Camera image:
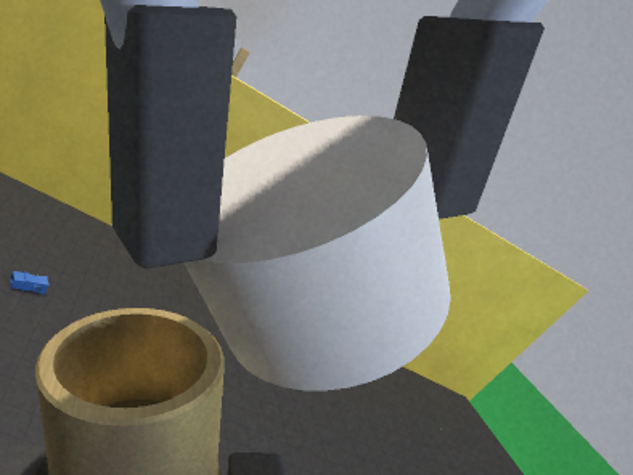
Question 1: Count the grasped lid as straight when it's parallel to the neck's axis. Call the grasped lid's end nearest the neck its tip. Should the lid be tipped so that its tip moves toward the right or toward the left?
Its tip should move toward the left.
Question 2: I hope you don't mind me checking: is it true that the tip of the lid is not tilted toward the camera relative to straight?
Yes
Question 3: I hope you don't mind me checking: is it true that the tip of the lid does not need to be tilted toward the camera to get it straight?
No
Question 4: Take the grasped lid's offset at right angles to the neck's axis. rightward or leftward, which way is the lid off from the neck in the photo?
rightward
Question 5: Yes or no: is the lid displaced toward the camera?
No
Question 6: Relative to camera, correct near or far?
Near
